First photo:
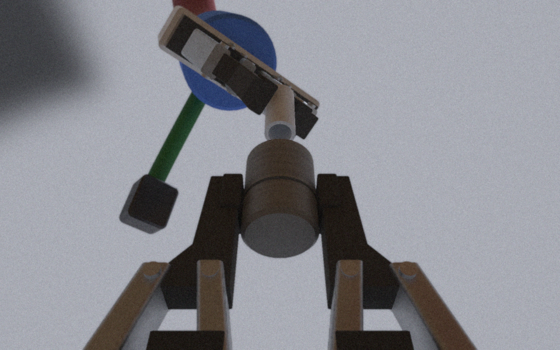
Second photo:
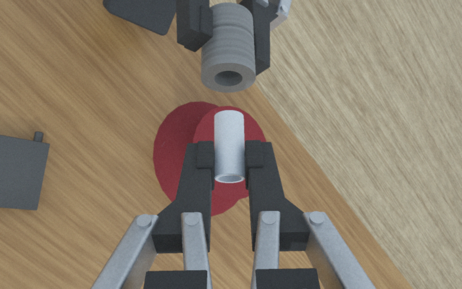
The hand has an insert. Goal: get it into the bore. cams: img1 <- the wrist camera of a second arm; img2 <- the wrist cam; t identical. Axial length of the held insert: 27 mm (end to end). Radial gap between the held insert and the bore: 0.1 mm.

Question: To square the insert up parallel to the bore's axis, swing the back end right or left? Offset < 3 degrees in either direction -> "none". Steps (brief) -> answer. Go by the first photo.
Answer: Tip at [279, 133]
20 mm back along its center line: [279, 105]
If it were straight, that would be at [279, 105]
The difference has a component of 0.0 px right
At about 2.33 px/mm, that's 0.0 / 2.33 = 0.0 mm
Its back end leans asin(0.0 / 20) = 0° that way
=> none

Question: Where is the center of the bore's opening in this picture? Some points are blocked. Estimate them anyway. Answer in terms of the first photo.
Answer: [279, 165]

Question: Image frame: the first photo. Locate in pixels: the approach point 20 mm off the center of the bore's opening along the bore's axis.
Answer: [279, 131]

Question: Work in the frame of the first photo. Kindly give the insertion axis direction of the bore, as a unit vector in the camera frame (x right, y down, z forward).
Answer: [0.00, 0.68, -0.73]

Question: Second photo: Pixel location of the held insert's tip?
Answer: [228, 116]

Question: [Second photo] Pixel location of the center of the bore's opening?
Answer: [228, 78]

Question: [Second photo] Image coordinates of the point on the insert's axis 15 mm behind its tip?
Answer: [229, 150]

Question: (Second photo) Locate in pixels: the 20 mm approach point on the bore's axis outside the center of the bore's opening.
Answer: [228, 119]

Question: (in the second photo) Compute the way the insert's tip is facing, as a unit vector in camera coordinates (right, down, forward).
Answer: [-0.02, -0.93, 0.37]

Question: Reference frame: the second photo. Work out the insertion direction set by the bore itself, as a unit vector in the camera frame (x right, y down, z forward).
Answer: [-0.02, -0.93, 0.37]

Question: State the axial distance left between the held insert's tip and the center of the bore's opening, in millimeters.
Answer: 18.8

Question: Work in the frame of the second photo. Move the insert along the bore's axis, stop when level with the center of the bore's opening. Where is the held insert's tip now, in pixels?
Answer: [228, 78]

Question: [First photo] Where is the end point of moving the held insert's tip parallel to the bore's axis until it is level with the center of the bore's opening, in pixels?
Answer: [279, 165]
